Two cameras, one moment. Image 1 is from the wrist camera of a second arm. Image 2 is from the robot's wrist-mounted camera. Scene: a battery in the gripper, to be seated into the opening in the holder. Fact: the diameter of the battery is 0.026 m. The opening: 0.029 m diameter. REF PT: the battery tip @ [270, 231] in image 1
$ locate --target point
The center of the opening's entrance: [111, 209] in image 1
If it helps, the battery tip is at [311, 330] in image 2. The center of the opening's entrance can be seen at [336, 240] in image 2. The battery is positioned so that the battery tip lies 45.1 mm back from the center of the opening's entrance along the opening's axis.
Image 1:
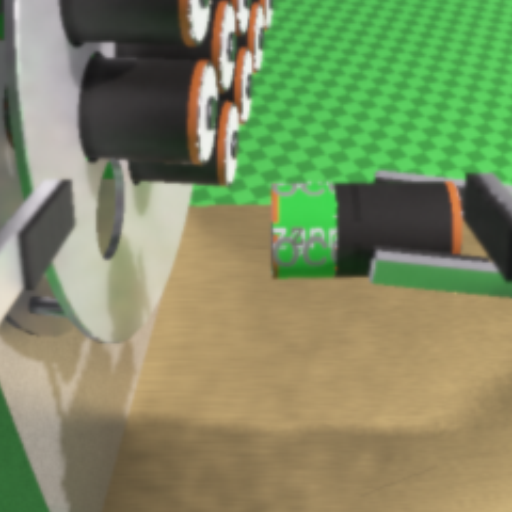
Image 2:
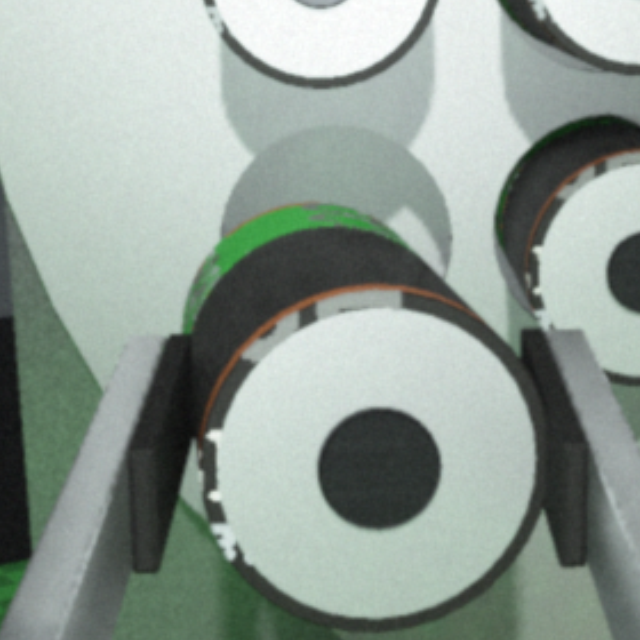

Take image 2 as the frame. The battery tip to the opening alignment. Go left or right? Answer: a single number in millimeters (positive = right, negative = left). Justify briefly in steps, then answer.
Leading end at [311, 330], opening at [336, 240]
Gap along the axis ≈ 45.1 mm
Pushed straight in, it lands at [319, 256]
Its miss has a component of 16.7 px left
Scale that way ≈ 8.0 px/mm
Offset = 16.7 / 8.0 = 2.1 mm
=> 2.1
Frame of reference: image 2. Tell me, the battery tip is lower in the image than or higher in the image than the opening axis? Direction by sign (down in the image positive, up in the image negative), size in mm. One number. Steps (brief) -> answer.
Leading end at [311, 330], opening at [336, 240]
Gap along the axis ≈ 45.1 mm
Pushed straight in, it lands at [319, 256]
Its miss has a component of 15.2 px down in the image
Scale that way ≈ 7.91 px/mm
Offset = 15.2 / 7.91 = 1.9 mm
=> 1.9
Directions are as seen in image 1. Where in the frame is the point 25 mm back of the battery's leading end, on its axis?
[362, 229]
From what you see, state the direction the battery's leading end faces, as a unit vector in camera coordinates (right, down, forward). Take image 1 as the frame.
[-1.00, 0.01, 0.02]
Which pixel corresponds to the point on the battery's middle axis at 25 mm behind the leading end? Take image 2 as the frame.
[339, 387]
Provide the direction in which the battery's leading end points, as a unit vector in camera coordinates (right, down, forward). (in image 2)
[-0.11, -0.19, 0.98]
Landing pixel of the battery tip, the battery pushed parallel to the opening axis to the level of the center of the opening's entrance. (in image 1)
[110, 219]
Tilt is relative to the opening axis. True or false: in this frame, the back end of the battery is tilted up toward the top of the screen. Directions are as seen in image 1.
True
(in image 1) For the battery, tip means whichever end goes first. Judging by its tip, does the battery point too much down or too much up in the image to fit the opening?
down
